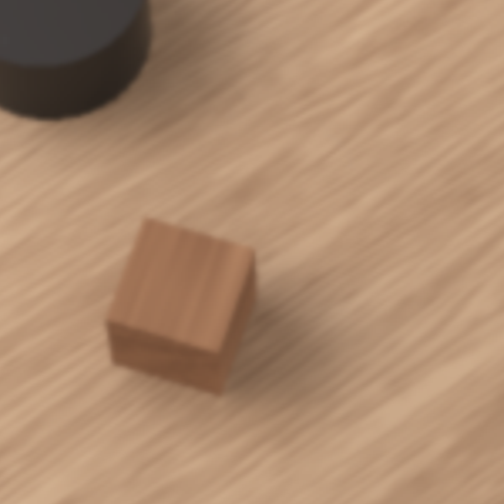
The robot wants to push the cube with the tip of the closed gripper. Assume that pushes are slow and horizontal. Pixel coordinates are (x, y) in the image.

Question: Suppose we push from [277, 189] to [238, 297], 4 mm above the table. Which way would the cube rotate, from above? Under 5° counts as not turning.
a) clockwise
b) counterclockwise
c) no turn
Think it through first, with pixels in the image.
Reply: In the image, it goes mostly down.
The center of mass is at [182, 307]. Projected to the push's height, it's at [184, 323].
The push's line passes right of the center of mass.
Pushing down, right of the center of mass, turns it clockwise.
Answer: a
